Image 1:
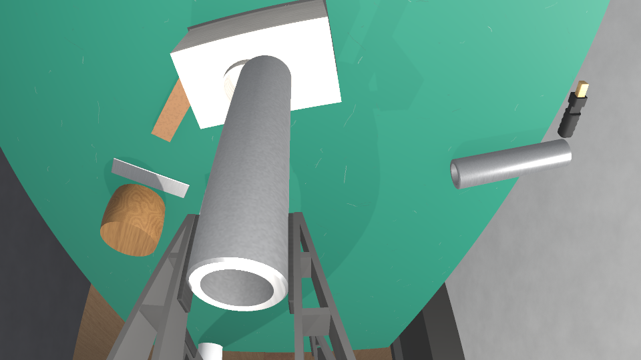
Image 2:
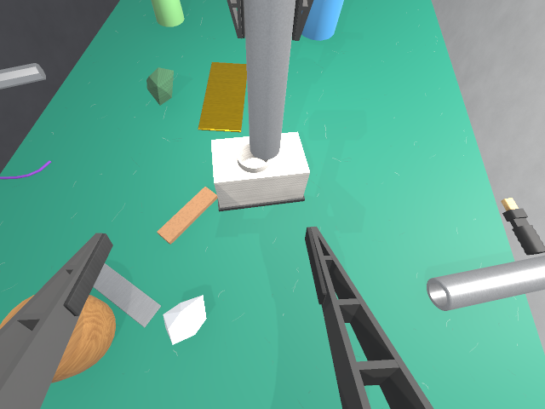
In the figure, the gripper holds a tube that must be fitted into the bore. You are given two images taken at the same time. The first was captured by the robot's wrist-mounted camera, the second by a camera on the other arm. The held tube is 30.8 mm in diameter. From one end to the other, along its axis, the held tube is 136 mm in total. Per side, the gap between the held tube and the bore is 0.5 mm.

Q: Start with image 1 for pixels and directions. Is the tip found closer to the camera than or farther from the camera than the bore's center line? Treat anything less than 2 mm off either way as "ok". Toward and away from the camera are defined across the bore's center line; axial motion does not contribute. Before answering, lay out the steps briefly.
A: Image 1: tip at [265, 79], bore at [248, 90]
Image 2: tip at [264, 148], bore at [254, 154]
Let g be the gap along the axis, d the offset away from image 1's camera, and s the offset to the right in image 1
s ≈ 8.3 mm
In image 1 it looks -8.7 mm out along the axis: 0.47 g + 0.88 d - 0.04 s = -8.7
In image 2 it looks 6.5 mm out along the axis: 0.66 g - 0.71 d - 0.24 s = 6.5
Solving: g = 1.7 mm, d = -10.4 mm
Answer: Closer
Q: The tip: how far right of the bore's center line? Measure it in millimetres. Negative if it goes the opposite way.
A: 8.3
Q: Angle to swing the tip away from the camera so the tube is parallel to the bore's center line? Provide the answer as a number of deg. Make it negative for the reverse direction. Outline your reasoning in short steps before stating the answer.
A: Tip at [265, 79]
50 mm back along its center line: [257, 125]
If it were straight, that would be at [257, 124]
The difference has a component of 0.5 px farther from the camera
At about 1.78 px/mm, that's 0.5 / 1.78 = 0.3 mm
Its back end leans asin(0.3 / 50) = 0° that way
Answer: 0
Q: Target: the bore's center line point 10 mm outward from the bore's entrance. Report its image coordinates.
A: [246, 98]
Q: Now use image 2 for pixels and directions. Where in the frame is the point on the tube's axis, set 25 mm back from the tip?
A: [265, 129]
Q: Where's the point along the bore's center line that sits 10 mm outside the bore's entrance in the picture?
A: [253, 147]
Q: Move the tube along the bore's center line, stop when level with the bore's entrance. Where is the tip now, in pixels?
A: [264, 149]
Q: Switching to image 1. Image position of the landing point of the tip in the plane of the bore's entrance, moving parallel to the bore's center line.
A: [265, 78]
